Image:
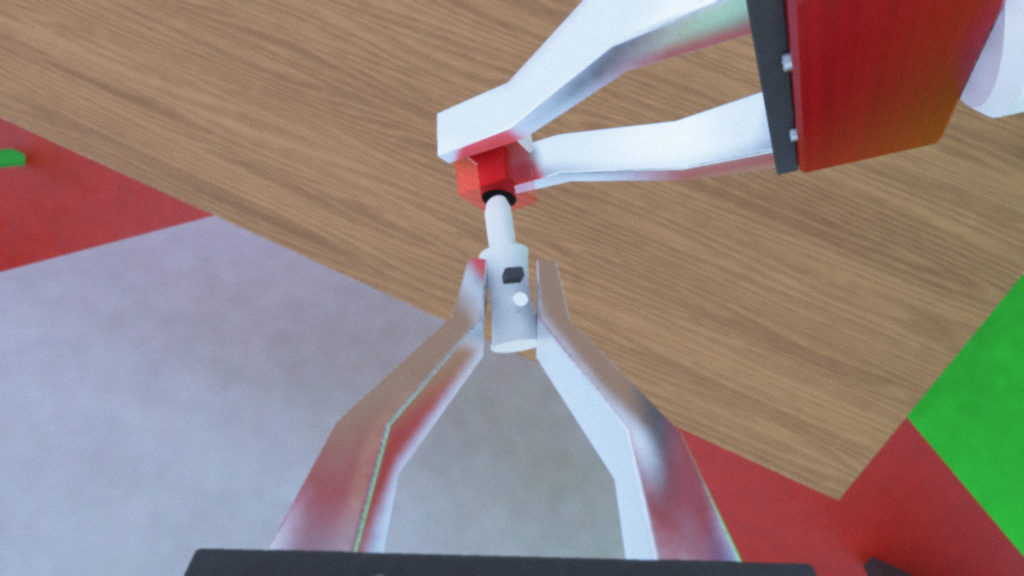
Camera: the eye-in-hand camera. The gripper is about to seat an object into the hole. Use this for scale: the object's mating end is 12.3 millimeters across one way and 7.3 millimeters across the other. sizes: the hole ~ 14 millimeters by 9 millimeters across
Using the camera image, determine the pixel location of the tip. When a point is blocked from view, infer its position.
[496, 203]
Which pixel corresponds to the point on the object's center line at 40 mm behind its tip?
[516, 338]
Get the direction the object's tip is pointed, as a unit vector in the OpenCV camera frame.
[-0.14, -0.94, 0.31]
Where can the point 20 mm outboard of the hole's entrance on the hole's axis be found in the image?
[508, 263]
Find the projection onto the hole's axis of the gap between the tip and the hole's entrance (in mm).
1.9 mm
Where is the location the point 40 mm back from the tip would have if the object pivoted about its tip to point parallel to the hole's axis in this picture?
[516, 339]
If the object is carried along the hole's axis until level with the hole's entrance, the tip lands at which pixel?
[495, 197]
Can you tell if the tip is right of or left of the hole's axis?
left
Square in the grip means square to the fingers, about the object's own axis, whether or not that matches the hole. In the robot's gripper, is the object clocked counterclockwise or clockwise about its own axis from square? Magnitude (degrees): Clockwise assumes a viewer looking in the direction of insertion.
clockwise, 9°
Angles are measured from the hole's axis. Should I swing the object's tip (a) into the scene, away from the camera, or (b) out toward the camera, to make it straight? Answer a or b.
b
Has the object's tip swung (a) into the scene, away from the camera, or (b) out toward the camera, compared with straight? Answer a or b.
a
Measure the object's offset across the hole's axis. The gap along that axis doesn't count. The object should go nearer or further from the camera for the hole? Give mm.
Further, 1.4 mm.
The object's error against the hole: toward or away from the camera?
Toward
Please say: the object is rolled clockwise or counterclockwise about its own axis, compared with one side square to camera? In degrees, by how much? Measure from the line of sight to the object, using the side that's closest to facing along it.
clockwise, 12°
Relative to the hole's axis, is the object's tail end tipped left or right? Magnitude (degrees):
0°
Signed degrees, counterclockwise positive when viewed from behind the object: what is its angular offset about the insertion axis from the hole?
-37
